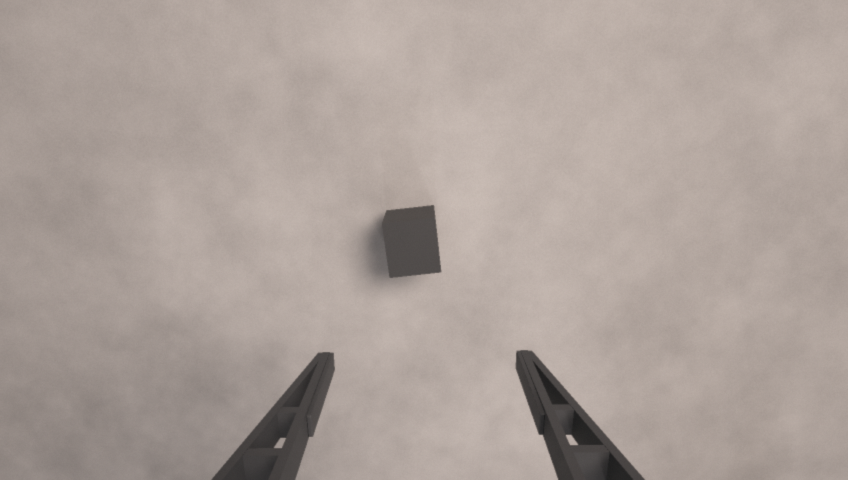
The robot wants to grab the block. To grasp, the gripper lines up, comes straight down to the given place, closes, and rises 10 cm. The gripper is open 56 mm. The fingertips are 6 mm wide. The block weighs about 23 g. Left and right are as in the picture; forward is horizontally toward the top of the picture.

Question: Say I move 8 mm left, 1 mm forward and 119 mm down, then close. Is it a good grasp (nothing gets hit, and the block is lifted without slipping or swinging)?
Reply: Yes.

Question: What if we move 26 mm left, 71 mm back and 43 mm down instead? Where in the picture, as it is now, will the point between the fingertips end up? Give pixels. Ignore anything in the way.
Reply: [364, 453]

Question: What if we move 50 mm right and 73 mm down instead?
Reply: [533, 276]

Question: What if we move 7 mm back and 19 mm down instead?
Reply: [424, 349]

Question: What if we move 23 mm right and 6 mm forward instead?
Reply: [499, 342]

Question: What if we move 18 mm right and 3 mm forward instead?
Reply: [483, 351]

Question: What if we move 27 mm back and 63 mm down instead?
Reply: [424, 341]
